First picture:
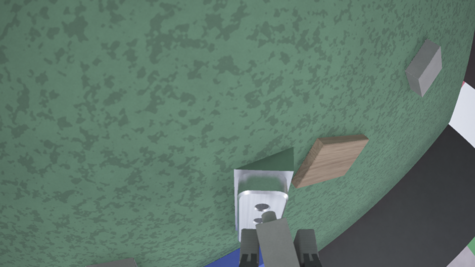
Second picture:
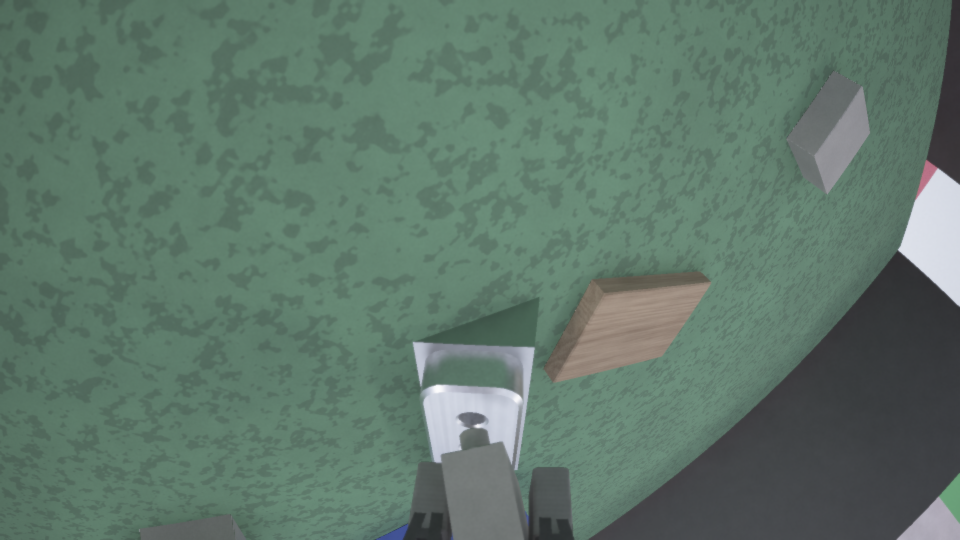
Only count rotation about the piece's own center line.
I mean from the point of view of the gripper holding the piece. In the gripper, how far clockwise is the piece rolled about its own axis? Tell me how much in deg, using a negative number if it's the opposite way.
-9

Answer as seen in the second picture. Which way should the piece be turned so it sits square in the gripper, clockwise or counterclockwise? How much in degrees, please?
clockwise, 9°

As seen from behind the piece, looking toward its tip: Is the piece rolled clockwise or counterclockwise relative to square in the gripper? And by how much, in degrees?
counterclockwise, 9°
